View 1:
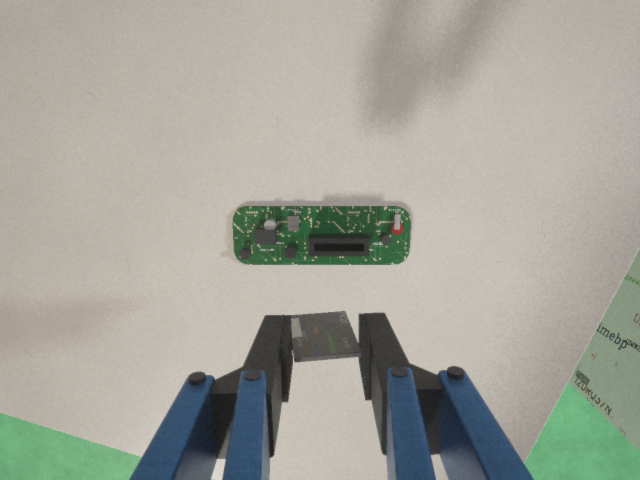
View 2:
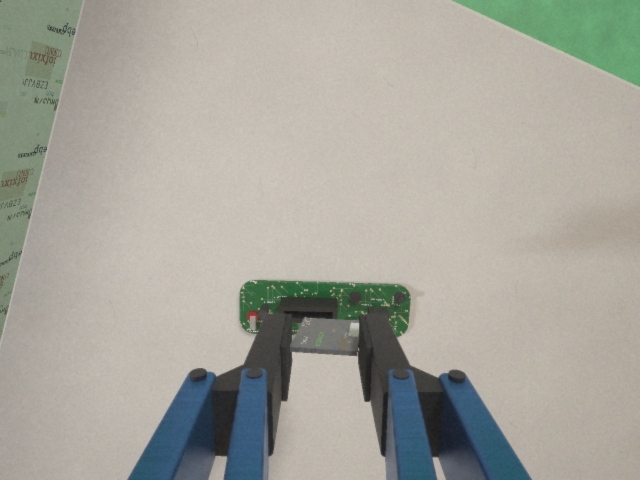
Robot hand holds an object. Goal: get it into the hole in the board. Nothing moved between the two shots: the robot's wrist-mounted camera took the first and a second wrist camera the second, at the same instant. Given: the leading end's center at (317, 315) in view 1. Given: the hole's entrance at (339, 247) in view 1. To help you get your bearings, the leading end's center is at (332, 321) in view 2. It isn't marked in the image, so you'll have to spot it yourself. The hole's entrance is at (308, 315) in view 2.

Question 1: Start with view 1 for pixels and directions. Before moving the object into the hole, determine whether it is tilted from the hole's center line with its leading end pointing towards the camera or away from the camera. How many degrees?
Towards, 6 degrees
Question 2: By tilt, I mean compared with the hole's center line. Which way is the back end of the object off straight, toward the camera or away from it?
Away from the camera, by 6°.
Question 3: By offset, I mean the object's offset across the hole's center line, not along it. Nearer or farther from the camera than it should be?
farther
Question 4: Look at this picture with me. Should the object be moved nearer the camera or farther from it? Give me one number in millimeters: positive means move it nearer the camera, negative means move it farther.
+18 mm
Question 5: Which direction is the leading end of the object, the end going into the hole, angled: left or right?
left
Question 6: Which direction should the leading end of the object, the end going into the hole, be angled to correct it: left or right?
right
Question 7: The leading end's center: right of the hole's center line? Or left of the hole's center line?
Left
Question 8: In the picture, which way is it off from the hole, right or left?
left
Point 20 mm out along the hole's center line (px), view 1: (340, 257)
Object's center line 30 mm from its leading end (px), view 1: (327, 354)
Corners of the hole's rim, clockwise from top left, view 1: (313, 243), (364, 243), (364, 251), (313, 251)
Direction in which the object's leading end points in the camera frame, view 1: [-0.13, -0.31, 0.94]
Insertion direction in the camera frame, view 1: [0.00, -0.21, 0.98]
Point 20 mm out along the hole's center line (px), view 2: (307, 332)
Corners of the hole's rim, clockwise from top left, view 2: (284, 310), (332, 312), (332, 319), (283, 318)
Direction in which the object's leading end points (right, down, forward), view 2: [0.13, -0.15, 0.98]
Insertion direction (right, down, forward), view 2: [0.00, -0.26, 0.97]
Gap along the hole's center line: 46 mm
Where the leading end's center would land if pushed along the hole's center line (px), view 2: (330, 283)
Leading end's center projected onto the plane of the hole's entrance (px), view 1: (317, 281)
